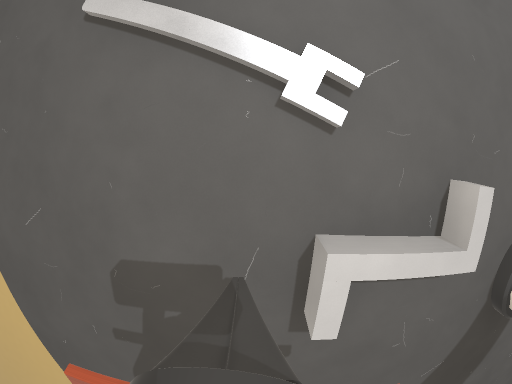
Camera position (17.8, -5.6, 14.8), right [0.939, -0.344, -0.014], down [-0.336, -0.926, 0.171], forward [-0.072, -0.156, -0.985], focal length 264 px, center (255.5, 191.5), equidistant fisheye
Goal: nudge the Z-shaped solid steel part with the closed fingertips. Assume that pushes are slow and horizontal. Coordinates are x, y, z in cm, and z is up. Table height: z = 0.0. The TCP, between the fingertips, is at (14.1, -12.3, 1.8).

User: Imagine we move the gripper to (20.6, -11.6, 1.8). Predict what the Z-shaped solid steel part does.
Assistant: It slides, and turns clockwise by about 5° (seen from above).

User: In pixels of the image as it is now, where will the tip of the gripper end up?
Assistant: (346, 235)
